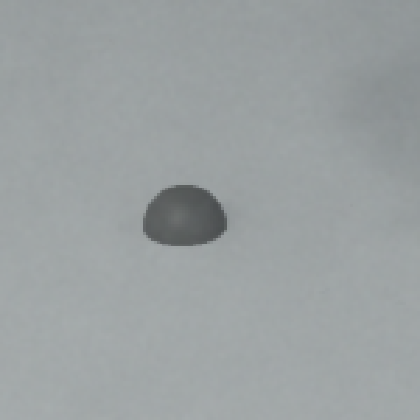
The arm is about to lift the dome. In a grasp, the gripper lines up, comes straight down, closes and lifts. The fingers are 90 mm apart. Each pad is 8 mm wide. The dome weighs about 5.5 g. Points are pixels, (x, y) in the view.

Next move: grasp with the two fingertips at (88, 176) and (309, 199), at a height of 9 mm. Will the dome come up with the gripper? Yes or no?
No
